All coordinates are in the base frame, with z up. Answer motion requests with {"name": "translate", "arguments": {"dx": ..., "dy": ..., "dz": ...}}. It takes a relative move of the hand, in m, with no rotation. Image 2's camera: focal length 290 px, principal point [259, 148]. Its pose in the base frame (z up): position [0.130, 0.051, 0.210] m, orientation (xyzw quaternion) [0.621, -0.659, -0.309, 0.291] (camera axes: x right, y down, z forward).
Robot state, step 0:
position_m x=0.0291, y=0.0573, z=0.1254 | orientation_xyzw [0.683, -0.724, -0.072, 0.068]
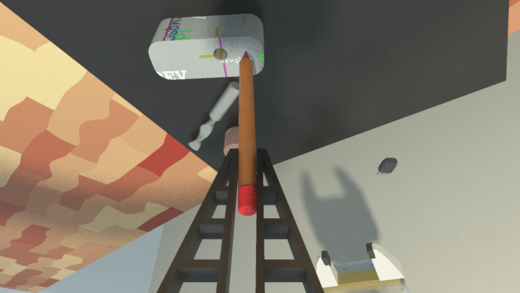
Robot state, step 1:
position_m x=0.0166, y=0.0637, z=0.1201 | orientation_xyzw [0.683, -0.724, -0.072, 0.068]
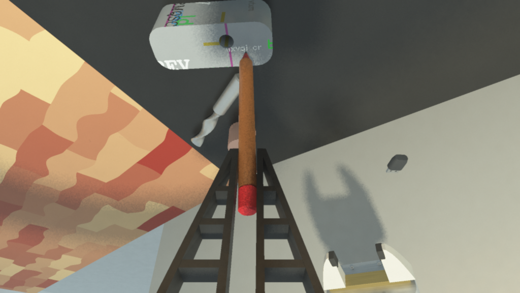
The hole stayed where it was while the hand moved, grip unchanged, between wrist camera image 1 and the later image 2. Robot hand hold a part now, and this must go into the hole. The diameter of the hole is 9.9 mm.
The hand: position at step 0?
x=0.0291, y=0.0573, z=0.1254
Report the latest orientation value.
[0.683, -0.724, -0.072, 0.068]
